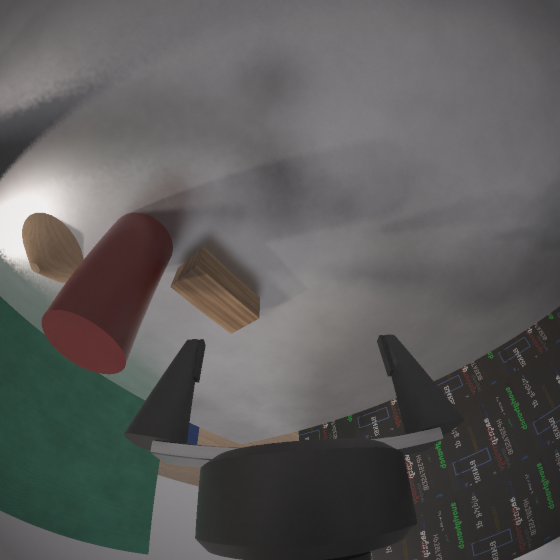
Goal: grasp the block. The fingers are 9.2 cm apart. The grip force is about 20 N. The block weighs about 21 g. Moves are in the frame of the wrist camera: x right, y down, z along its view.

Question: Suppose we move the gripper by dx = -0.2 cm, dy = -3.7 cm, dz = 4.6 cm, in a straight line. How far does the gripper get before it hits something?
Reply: About 4.6 cm
